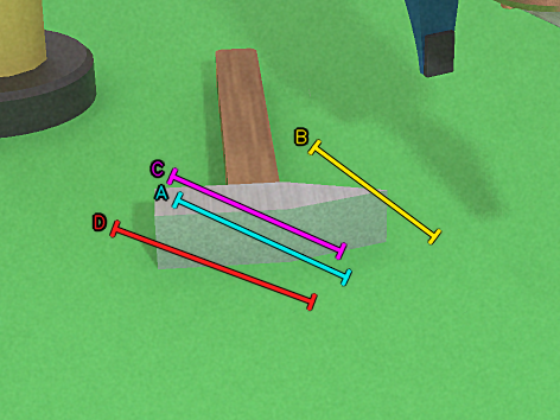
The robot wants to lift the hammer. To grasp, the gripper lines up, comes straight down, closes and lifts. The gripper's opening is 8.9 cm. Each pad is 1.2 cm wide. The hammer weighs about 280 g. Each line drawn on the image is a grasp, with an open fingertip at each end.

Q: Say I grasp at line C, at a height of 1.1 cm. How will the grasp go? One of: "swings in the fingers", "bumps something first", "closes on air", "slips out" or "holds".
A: holds
